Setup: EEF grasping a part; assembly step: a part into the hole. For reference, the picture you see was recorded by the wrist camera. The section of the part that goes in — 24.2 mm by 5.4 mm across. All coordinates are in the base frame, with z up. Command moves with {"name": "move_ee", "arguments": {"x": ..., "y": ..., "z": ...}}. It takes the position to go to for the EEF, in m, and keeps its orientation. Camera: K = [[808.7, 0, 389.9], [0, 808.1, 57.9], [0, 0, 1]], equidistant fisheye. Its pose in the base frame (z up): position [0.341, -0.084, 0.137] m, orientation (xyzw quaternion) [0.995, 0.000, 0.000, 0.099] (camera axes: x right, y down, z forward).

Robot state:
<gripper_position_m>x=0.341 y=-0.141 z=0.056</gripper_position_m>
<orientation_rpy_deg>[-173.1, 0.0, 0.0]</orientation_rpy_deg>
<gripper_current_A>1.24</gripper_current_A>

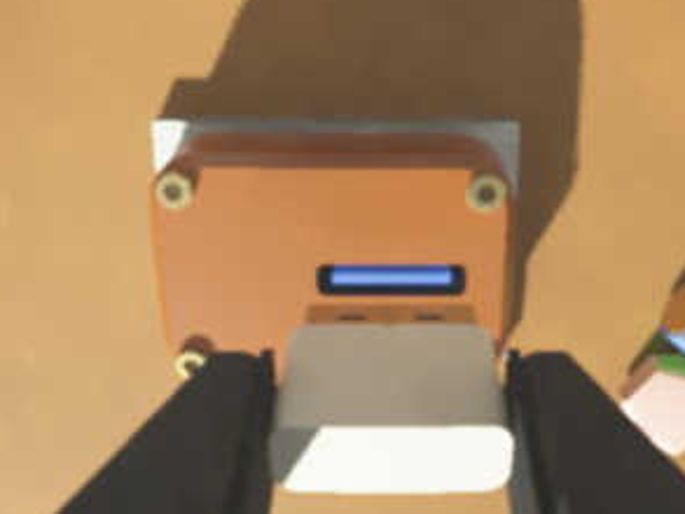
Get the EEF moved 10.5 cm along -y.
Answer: {"name": "move_ee", "arguments": {"x": 0.341, "y": -0.246, "z": 0.056}}
